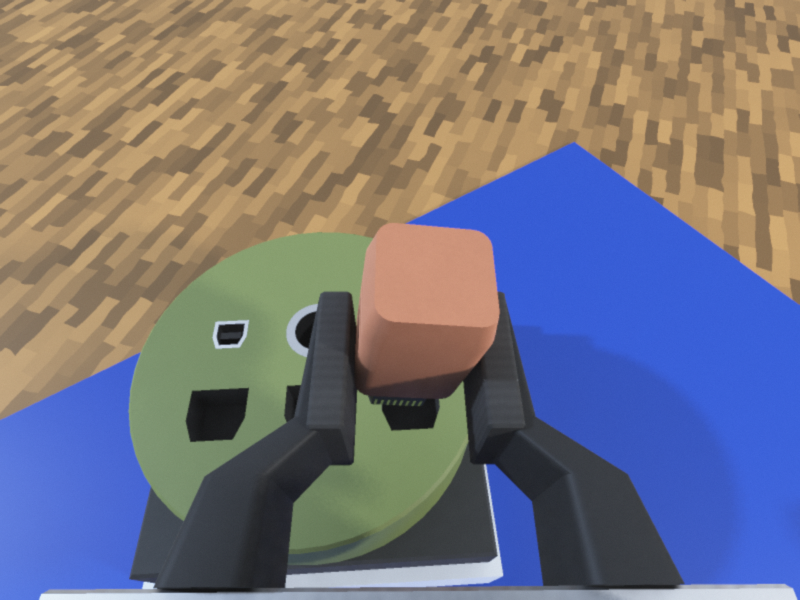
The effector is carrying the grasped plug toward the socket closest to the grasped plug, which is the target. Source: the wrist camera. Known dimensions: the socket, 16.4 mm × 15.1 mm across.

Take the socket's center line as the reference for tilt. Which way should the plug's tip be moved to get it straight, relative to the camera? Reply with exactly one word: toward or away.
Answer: toward
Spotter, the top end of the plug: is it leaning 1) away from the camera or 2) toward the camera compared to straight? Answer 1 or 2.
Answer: 2
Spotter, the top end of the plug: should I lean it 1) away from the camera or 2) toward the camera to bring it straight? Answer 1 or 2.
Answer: 1
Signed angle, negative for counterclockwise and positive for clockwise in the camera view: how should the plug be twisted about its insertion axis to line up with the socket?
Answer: -3°
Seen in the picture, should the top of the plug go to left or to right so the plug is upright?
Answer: left
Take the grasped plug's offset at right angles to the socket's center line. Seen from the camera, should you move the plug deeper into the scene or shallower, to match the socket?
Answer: Deeper
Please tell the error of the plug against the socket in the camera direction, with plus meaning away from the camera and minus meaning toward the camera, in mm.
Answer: -4.5 mm
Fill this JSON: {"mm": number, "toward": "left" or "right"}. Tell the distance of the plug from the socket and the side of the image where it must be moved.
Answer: {"mm": 3.5, "toward": "right"}
